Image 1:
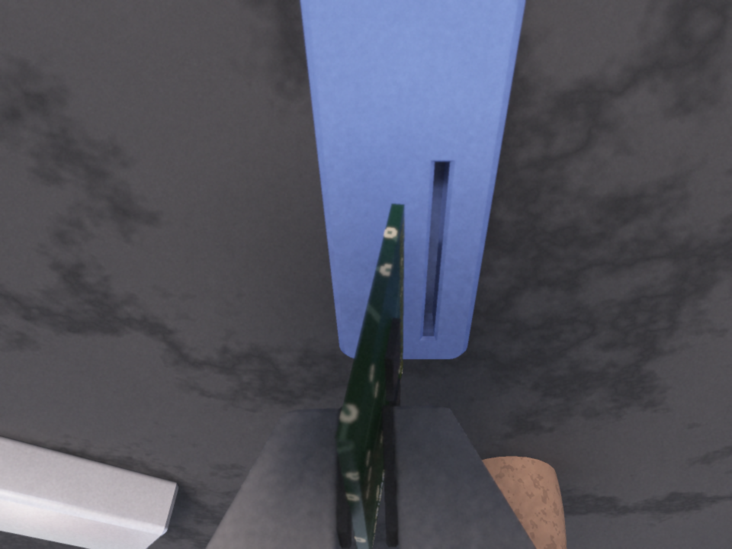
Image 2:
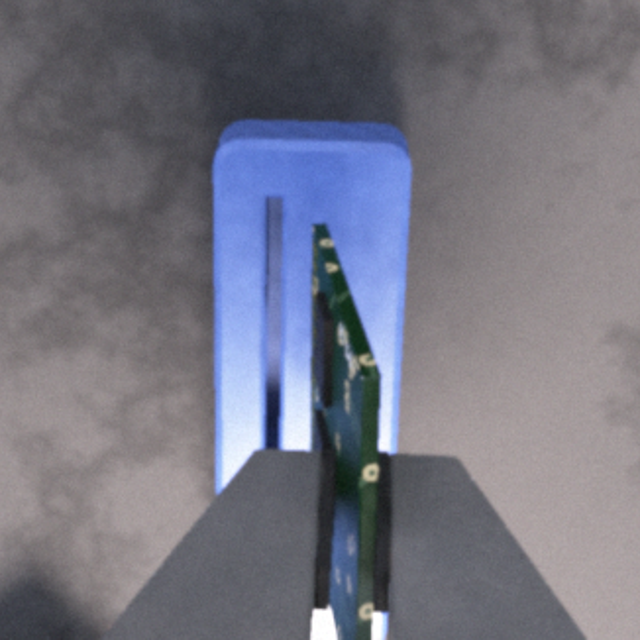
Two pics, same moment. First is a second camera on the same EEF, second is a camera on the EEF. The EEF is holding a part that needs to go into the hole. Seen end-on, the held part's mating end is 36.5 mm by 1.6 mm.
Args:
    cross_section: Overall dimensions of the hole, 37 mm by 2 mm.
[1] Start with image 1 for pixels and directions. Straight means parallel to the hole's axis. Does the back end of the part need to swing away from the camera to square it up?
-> No
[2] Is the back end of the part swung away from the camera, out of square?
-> Yes
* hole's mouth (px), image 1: (434, 265)
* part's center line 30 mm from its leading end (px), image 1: (357, 507)
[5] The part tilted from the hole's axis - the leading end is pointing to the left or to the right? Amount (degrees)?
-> right, 9°
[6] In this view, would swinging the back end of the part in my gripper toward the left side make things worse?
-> Yes
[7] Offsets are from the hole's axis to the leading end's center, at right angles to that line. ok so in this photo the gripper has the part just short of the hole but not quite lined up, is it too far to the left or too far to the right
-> too far to the left
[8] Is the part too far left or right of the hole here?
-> left
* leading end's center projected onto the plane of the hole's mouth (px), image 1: (397, 266)
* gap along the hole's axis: 0.0066 m
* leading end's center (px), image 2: (317, 366)
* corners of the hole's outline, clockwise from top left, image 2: (265, 198), (282, 199), (279, 458), (263, 458)
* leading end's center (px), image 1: (398, 298)
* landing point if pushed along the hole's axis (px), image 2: (318, 334)
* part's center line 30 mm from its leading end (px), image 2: (365, 555)
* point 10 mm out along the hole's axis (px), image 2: (267, 384)
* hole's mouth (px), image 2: (272, 334)
